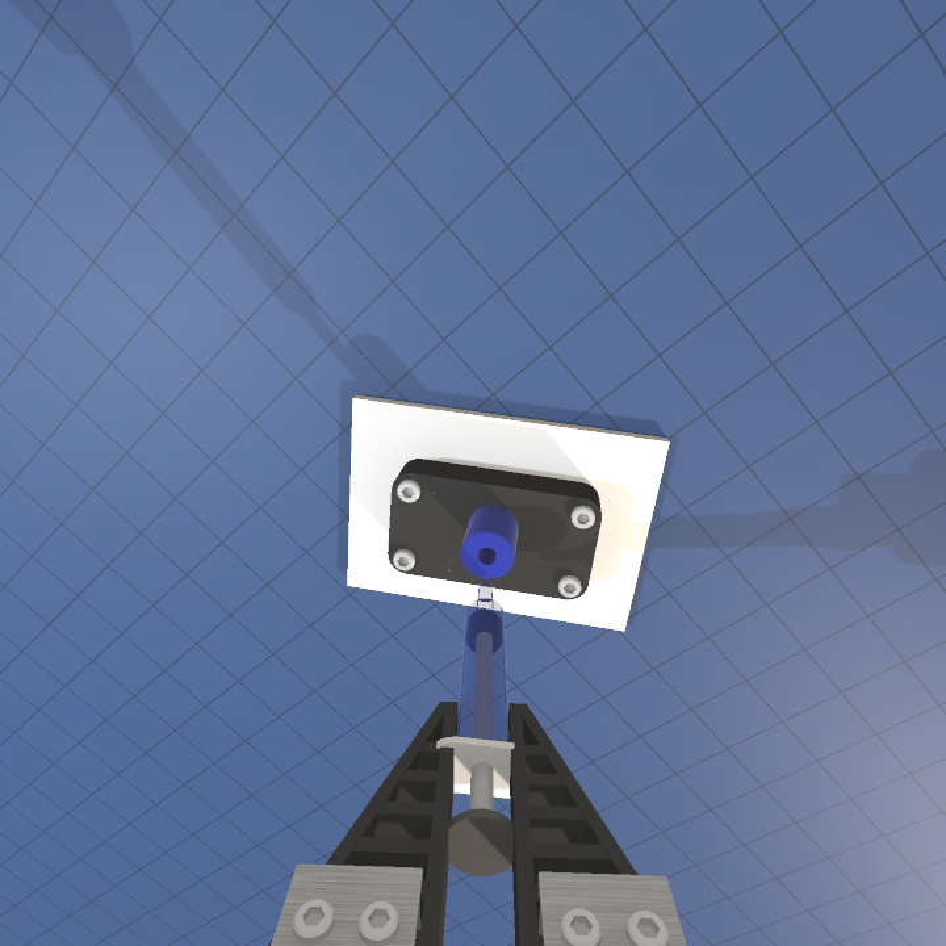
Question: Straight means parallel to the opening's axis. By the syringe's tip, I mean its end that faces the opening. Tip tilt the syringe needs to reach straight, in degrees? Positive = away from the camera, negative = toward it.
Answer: -5°

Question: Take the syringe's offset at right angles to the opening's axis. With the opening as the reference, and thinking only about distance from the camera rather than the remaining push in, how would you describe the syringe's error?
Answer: Further from the camera than the target

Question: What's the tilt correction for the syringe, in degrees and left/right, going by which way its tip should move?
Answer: 5° right

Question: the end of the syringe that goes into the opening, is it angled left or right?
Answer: left
